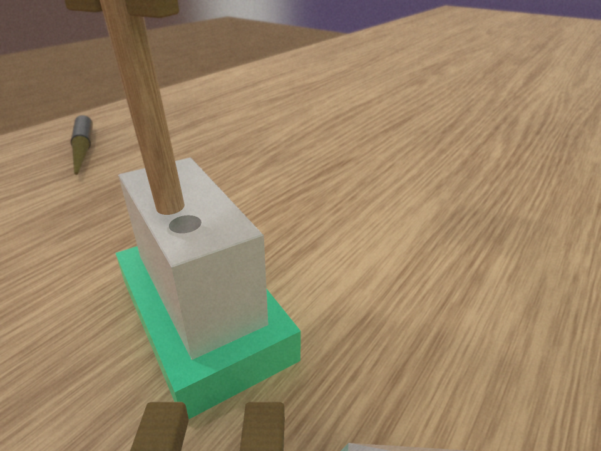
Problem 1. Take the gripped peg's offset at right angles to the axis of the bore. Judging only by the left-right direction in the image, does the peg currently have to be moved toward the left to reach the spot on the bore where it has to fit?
No
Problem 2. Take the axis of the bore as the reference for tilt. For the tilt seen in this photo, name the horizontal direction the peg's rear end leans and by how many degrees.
Left, 2°
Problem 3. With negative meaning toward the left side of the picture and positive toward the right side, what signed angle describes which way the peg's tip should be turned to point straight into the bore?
-2°
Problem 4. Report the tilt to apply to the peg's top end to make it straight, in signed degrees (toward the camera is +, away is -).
-2°
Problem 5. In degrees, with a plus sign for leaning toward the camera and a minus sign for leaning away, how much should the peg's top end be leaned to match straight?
-2°
